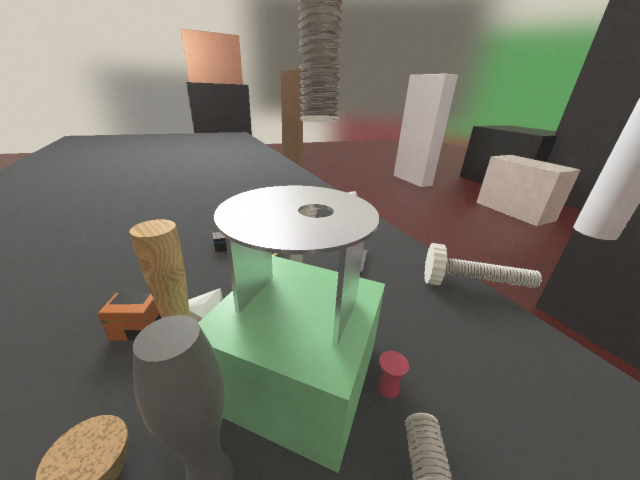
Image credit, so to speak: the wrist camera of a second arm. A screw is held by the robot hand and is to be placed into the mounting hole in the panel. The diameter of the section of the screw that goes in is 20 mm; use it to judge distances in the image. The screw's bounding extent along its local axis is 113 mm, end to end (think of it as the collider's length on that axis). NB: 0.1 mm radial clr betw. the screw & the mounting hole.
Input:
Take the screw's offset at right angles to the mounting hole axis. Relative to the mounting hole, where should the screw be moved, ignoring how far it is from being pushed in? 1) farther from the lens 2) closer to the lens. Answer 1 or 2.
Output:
2

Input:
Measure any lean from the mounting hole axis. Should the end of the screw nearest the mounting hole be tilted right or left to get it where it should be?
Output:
left

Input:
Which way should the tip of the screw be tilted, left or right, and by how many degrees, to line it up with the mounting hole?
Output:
Left, 2 degrees

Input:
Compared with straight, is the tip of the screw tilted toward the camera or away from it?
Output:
The tip is tilted 9° toward the camera.

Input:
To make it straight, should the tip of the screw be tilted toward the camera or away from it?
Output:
The tip should be tilted 9° away from the camera.

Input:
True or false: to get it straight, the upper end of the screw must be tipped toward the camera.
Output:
True
